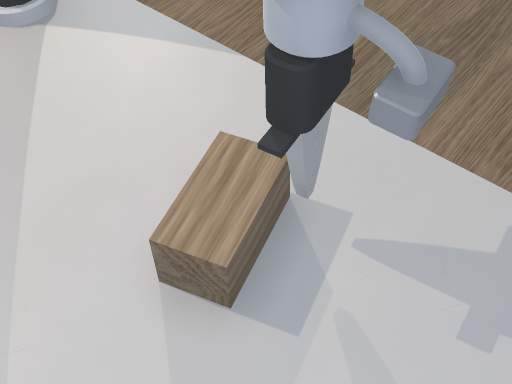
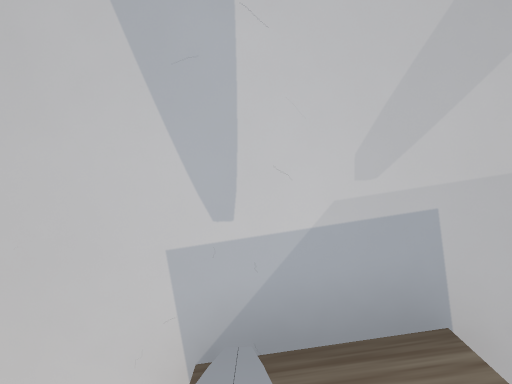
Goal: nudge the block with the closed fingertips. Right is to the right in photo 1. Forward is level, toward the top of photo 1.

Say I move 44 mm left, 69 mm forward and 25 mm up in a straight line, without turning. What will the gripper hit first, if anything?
The block
